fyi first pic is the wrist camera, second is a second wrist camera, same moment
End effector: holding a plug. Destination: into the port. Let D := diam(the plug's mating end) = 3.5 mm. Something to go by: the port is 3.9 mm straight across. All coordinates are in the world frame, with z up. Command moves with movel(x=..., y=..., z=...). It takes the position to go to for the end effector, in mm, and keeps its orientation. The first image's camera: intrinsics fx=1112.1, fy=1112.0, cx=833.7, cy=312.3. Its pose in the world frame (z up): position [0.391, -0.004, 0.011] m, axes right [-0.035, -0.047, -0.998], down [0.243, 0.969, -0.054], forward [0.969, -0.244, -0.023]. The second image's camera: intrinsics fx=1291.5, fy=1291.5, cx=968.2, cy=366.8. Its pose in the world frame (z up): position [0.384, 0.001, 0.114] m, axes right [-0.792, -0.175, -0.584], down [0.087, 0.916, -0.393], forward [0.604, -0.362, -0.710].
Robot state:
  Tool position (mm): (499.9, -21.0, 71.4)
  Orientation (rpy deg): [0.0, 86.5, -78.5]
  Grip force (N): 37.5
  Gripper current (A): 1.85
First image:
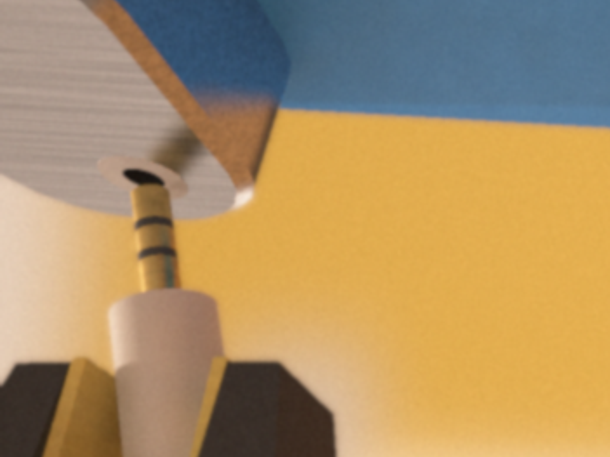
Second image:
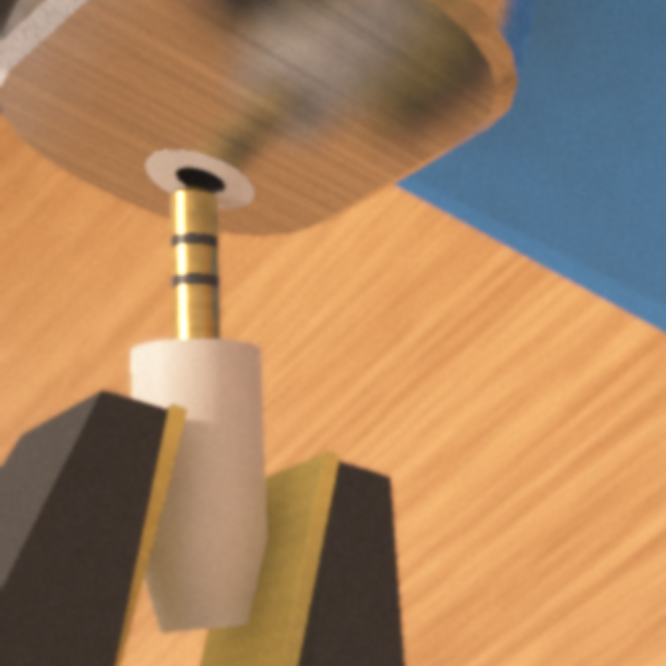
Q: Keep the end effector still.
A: movel(x=499.9, y=-21.0, z=71.4)

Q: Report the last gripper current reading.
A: 1.85 A
